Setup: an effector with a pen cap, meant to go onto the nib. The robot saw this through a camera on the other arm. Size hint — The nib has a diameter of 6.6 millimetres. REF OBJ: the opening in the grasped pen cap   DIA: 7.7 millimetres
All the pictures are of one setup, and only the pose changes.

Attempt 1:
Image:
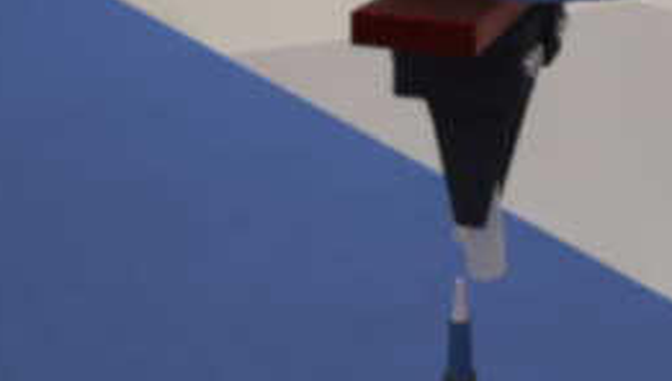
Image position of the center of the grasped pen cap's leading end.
(486, 269)
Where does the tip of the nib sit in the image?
(459, 280)
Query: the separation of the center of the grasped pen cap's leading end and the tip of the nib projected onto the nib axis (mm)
1.0 mm

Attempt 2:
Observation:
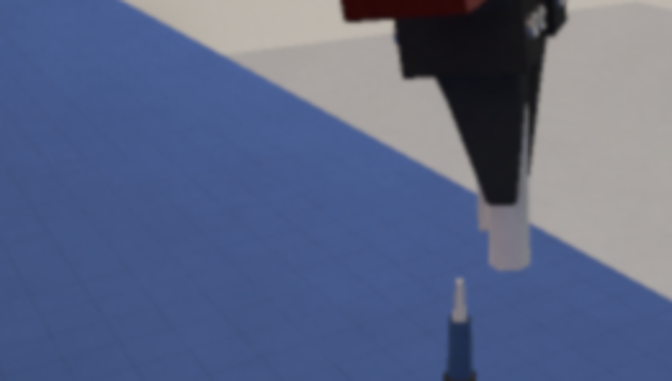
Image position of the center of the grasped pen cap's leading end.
(509, 263)
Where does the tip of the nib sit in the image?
(459, 280)
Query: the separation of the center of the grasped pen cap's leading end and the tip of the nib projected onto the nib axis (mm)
6.2 mm

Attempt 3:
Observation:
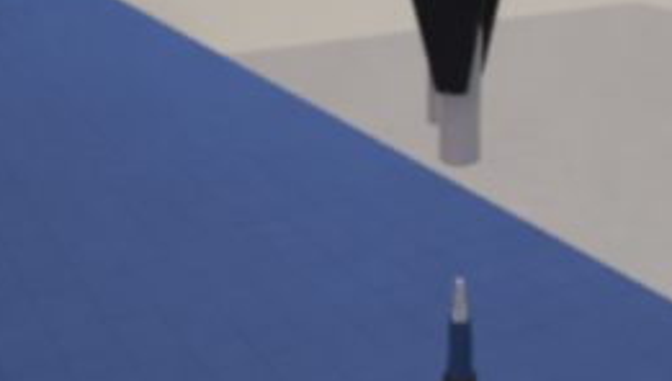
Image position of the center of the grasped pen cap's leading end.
(459, 159)
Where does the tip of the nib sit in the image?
(459, 280)
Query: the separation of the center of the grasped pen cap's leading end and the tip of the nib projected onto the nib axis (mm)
32.1 mm

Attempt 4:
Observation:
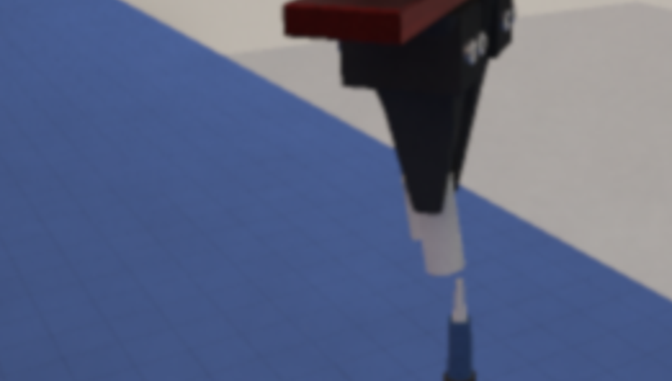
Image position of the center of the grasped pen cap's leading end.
(445, 268)
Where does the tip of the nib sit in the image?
(459, 280)
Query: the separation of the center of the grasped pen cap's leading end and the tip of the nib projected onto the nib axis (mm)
0.8 mm

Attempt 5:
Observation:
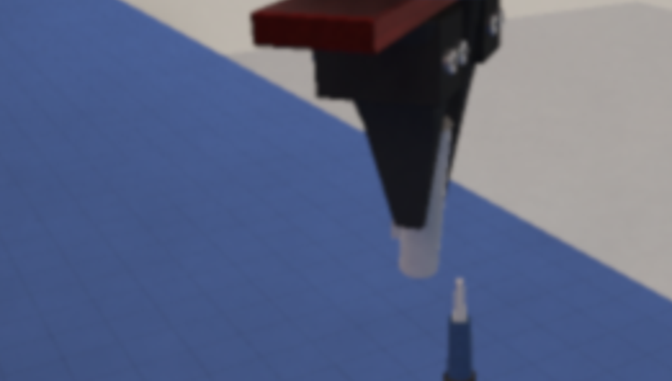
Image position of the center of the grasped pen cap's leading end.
(418, 266)
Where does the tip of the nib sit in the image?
(459, 280)
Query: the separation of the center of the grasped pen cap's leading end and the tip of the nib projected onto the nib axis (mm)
1.3 mm

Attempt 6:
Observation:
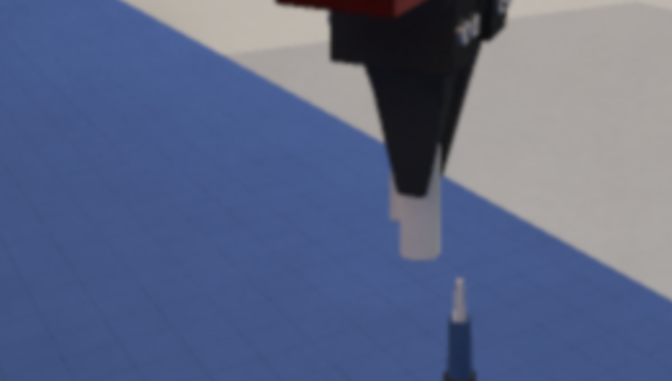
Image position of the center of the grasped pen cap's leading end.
(420, 253)
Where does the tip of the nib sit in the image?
(459, 280)
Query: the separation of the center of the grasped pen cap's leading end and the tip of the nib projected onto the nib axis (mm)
5.7 mm

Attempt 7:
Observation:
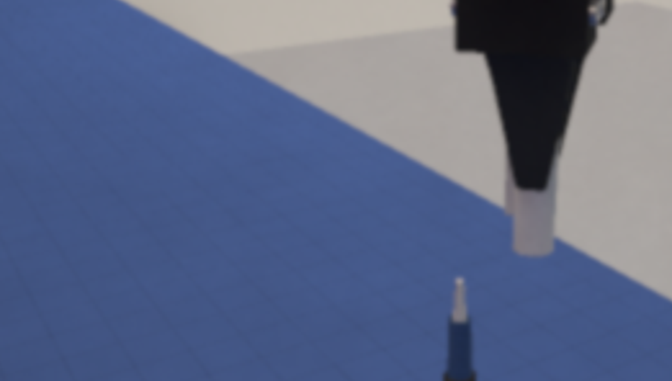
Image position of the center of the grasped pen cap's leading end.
(533, 249)
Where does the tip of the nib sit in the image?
(459, 280)
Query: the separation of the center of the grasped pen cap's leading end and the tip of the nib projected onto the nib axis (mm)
10.7 mm

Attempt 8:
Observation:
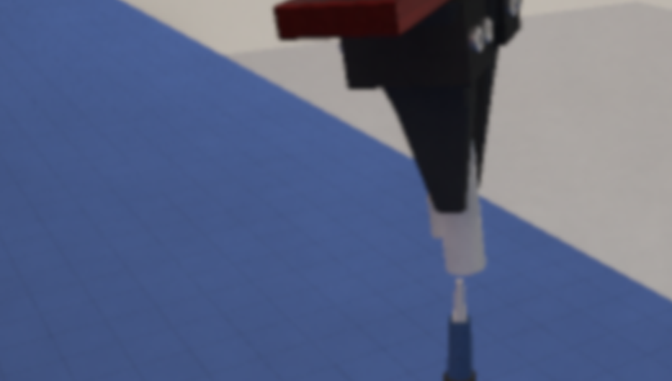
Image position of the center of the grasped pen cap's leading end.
(465, 267)
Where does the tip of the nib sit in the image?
(459, 280)
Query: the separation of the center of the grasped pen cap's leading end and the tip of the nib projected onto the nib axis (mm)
4.0 mm
